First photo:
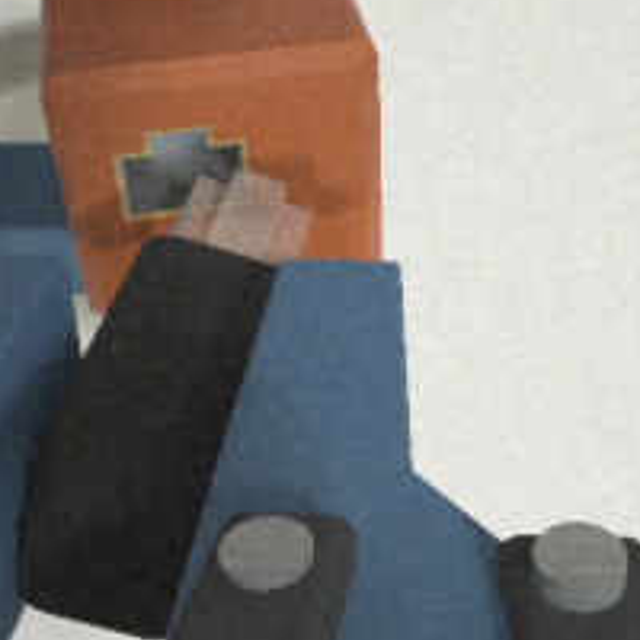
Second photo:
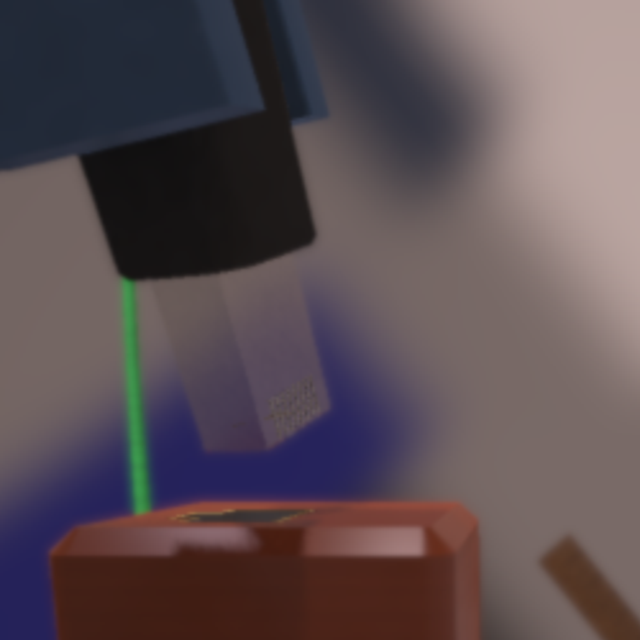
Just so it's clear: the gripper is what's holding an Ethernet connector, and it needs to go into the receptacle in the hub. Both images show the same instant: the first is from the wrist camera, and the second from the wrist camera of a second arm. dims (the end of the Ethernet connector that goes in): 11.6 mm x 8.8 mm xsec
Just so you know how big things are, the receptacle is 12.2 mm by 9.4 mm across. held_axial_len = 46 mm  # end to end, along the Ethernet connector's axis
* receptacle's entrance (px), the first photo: (184, 180)
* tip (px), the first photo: (249, 219)
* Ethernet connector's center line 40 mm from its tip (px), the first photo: (132, 513)
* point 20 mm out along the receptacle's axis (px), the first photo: (204, 308)
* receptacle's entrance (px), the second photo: (252, 515)
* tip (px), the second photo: (271, 430)
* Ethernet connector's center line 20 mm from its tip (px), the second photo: (205, 198)
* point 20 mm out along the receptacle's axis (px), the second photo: (238, 279)
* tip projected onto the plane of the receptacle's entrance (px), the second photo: (275, 510)
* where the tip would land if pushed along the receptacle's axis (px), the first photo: (239, 176)

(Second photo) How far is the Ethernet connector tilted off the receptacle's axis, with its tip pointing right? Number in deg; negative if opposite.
12

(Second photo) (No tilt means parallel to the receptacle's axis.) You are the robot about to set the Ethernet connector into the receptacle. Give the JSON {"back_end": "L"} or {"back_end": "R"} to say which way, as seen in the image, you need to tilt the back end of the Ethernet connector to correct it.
{"back_end": "R"}

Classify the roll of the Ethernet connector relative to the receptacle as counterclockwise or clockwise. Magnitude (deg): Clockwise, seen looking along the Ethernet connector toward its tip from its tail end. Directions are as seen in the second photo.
clockwise, 18°

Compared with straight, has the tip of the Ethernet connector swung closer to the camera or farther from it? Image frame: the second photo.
farther

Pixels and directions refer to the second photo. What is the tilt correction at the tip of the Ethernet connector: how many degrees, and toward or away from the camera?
16° toward the camera

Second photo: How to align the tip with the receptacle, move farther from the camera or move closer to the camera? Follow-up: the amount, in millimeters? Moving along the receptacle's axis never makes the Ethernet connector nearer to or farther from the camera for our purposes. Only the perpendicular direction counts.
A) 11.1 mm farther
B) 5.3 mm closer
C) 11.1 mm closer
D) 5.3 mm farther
B

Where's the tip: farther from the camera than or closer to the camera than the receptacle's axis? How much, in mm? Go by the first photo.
farther, 0.7 mm

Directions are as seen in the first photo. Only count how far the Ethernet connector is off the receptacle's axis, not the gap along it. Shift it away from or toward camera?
Toward
